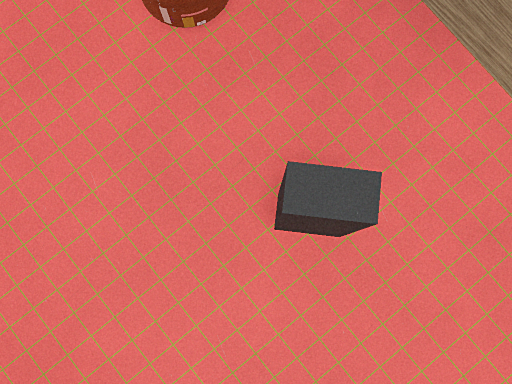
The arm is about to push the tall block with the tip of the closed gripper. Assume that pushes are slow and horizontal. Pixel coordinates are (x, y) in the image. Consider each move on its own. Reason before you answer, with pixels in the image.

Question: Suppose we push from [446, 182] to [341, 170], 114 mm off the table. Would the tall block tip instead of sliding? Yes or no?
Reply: Center of mass: [318, 206]
The push is 114 mm up, and the edge of the base is 26 mm past the center of mass.
Tipping takes table friction over about 0.2, and most tables have more.
Answer: Yes

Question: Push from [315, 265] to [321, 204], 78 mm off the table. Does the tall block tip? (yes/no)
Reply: Center of mass: [318, 206]
The push is 78 mm up, and the edge of the base is 14 mm past the center of mass.
Tipping takes table friction over about 0.2, and most tables have more.
Answer: yes
